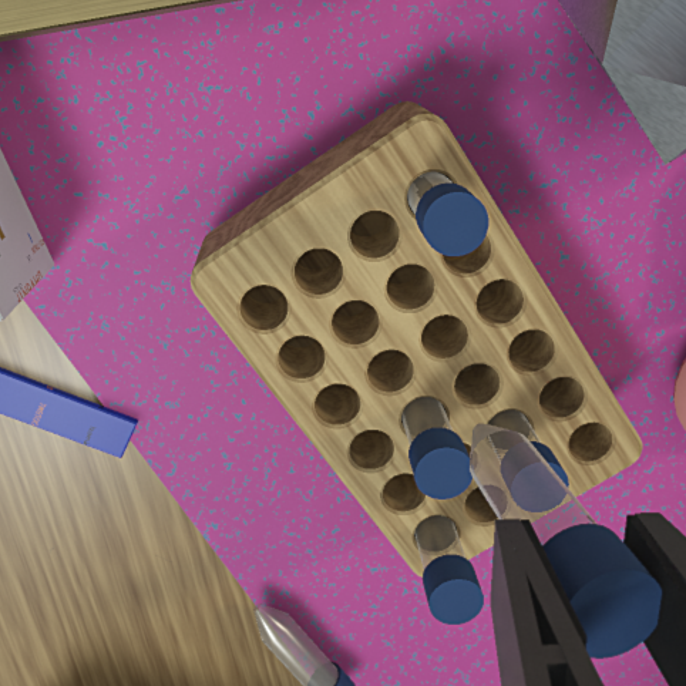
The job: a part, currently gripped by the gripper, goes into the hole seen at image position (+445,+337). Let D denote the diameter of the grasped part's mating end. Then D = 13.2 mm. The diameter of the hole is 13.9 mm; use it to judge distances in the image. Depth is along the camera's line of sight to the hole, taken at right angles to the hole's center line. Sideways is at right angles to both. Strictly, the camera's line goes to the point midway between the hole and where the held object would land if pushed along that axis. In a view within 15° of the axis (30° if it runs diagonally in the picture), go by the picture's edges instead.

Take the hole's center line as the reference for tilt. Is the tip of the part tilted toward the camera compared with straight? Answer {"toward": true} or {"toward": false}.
{"toward": true}
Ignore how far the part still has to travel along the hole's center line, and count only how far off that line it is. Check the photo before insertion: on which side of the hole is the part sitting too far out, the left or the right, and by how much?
The left, 2 mm
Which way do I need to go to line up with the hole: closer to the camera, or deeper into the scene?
Deeper into the scene.
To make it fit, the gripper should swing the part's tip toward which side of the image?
Right
